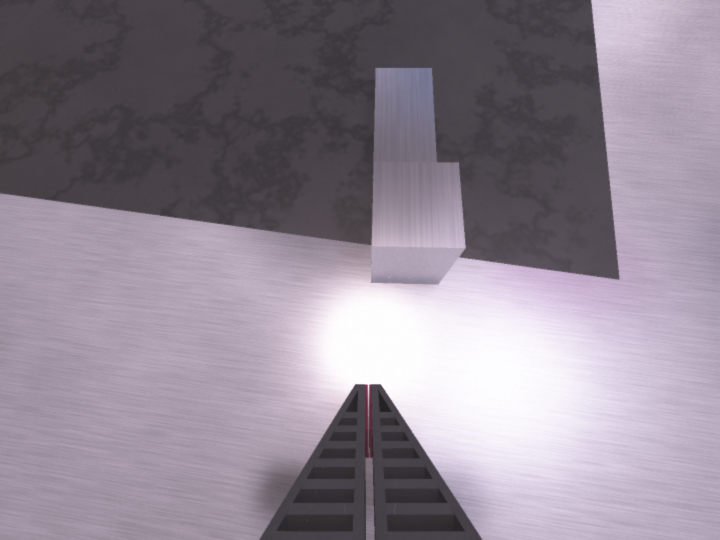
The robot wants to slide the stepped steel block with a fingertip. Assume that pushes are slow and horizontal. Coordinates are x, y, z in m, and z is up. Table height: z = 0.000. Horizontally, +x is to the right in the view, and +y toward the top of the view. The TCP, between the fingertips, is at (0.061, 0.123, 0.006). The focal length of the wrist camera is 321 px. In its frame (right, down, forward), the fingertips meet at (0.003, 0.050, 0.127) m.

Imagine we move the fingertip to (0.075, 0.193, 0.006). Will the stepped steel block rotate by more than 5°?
No

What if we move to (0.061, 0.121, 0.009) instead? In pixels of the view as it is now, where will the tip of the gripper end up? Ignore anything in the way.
(368, 402)
